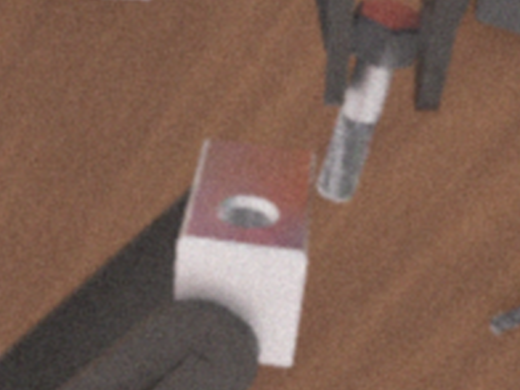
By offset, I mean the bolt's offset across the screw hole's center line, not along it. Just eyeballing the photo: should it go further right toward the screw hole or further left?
It should go further left.
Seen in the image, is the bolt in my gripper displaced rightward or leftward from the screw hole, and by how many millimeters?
Rightward, 13 mm
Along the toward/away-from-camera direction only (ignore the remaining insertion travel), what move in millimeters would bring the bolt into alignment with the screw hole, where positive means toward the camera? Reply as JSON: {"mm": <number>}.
{"mm": 5}
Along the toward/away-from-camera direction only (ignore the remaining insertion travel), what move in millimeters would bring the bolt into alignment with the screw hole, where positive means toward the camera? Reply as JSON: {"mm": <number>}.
{"mm": 5}
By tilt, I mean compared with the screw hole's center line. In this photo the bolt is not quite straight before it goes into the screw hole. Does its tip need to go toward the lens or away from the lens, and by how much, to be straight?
Toward the lens, 5°
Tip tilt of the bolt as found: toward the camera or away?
As found, the tip is tilted 5° away from the camera.
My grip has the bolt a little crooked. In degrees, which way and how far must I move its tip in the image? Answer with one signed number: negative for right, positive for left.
-7°
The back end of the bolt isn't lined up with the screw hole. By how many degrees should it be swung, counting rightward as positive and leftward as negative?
-7°
